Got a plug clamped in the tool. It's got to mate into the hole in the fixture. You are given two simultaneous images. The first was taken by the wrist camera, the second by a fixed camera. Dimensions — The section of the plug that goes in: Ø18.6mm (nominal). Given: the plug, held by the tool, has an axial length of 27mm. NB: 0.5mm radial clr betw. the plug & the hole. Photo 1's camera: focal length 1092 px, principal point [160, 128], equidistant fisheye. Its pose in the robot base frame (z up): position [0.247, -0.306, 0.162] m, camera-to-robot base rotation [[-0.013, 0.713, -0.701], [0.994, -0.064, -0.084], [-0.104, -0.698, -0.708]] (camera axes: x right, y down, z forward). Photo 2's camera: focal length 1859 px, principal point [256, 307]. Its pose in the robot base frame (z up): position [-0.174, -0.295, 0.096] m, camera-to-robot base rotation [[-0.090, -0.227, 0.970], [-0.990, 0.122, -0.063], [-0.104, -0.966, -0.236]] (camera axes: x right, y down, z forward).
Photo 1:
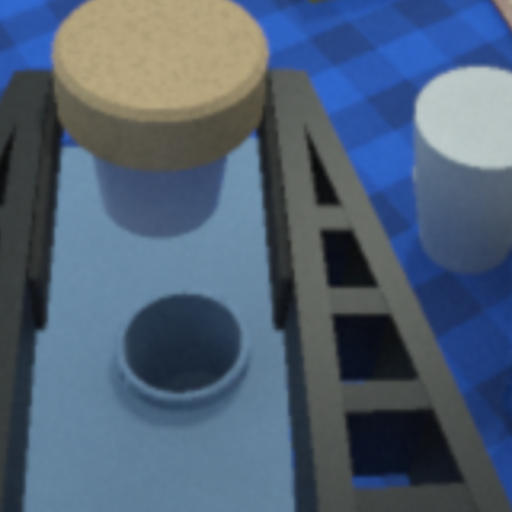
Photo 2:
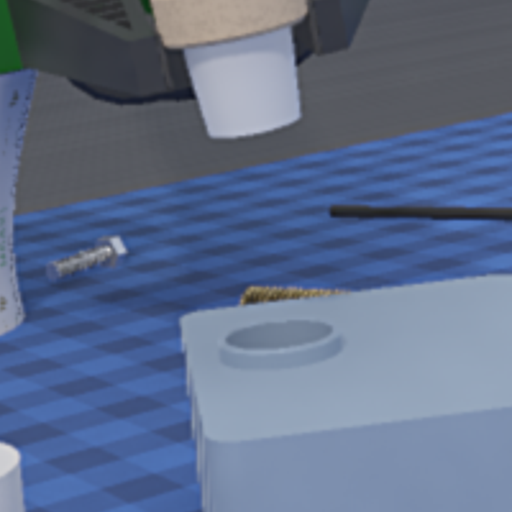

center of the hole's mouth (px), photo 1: [182, 341]
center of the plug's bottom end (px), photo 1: [160, 193]
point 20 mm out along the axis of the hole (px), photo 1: [170, 268]
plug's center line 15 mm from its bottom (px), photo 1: [160, 112]
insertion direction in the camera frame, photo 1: [0.10, 0.70, 0.71]
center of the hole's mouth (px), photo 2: [279, 334]
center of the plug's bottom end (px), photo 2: [254, 124]
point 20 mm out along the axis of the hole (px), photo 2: [267, 225]
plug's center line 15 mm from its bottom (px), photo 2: [237, 40]
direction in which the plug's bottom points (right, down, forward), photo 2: [0.20, 0.94, 0.27]
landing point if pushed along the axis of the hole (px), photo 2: [276, 333]
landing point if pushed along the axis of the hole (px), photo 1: [184, 345]

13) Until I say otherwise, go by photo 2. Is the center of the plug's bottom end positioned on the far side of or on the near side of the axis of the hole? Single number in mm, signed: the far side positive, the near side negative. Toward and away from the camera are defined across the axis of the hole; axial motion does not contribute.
1

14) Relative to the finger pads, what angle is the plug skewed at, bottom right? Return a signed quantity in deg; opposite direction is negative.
0

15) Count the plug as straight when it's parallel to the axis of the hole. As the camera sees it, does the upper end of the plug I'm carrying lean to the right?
No

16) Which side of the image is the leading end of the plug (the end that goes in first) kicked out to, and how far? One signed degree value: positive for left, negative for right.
-6°
